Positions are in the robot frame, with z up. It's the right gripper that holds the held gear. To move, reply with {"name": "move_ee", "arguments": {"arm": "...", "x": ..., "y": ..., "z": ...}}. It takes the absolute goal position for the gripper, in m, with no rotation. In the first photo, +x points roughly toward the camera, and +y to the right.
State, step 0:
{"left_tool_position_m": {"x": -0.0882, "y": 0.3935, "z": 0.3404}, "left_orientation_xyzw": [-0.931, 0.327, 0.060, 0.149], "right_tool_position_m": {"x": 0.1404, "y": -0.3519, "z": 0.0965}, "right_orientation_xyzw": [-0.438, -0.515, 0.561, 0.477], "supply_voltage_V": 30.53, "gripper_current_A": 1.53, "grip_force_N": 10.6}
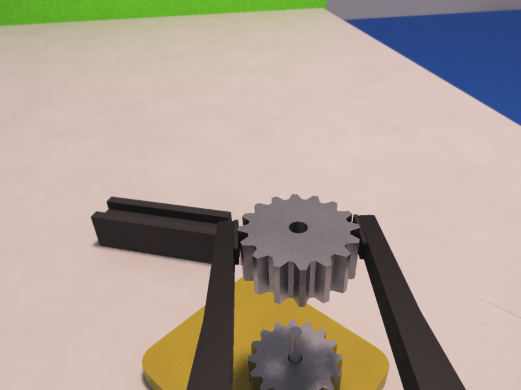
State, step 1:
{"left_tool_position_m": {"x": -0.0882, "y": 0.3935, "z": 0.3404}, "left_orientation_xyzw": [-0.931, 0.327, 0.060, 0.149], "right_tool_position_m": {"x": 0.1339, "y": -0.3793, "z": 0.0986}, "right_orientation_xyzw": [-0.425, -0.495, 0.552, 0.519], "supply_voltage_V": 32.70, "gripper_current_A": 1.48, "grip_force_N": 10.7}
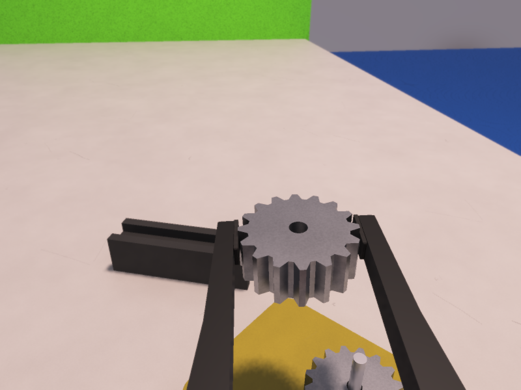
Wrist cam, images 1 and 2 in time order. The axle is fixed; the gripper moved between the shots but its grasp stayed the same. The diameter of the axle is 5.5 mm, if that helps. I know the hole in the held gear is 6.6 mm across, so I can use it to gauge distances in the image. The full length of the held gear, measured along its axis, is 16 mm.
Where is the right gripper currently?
{"x": 0.1339, "y": -0.3793, "z": 0.0986}

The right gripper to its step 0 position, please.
{"name": "move_ee", "arguments": {"arm": "right", "x": 0.1404, "y": -0.3519, "z": 0.0965}}
